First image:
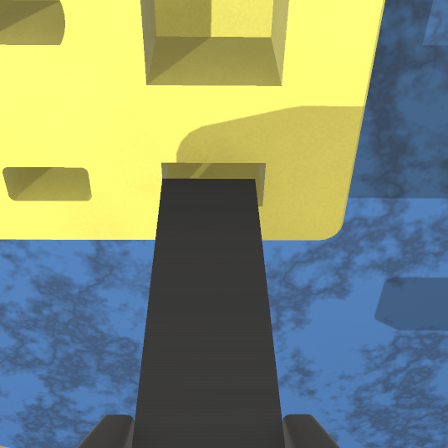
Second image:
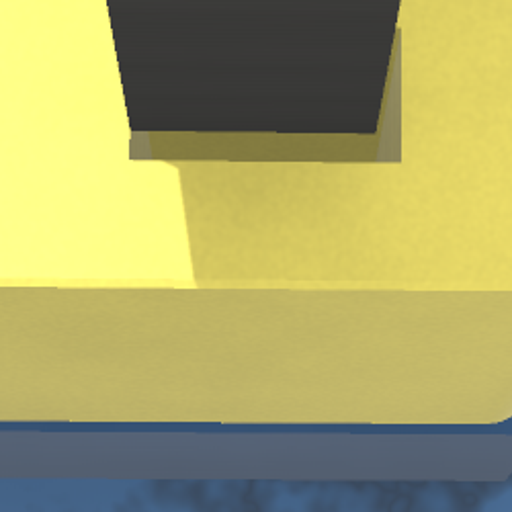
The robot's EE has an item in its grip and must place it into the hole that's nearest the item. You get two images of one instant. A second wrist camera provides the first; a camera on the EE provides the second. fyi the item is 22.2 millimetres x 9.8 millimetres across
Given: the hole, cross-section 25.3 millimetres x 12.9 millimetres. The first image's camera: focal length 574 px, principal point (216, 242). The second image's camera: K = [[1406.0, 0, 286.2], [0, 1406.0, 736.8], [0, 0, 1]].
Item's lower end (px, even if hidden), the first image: (208, 193)
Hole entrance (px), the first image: (213, 185)
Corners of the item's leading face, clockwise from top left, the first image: (165, 179), (251, 179), (250, 207), (167, 207)
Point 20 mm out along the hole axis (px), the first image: (213, 235)
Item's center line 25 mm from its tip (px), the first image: (208, 261)
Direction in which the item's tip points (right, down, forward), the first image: [-0.01, -0.64, 0.77]
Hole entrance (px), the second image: (265, 93)
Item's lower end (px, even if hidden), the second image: (253, 83)
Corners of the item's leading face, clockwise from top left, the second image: (139, 36), (367, 39), (367, 129), (138, 126)
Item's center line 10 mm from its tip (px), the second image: (253, 23)
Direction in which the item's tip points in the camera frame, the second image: [-0.02, 0.04, 1.00]
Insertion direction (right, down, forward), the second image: [-0.02, 0.04, 1.00]
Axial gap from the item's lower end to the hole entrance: 3 mm
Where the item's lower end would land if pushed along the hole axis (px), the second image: (253, 99)
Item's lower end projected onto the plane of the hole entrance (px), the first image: (208, 186)

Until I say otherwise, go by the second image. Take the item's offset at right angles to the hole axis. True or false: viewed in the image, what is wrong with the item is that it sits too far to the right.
False

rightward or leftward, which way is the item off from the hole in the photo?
leftward
